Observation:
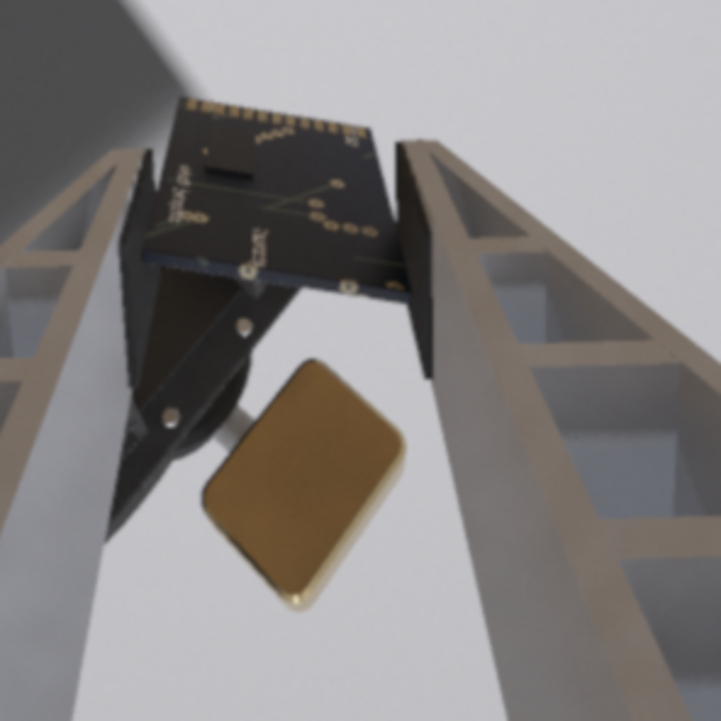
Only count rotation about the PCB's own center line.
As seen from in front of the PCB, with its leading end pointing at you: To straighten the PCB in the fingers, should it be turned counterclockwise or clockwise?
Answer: clockwise
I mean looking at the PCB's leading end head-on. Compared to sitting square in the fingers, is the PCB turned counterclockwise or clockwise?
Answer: counterclockwise
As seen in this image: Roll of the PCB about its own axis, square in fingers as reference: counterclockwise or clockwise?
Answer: clockwise
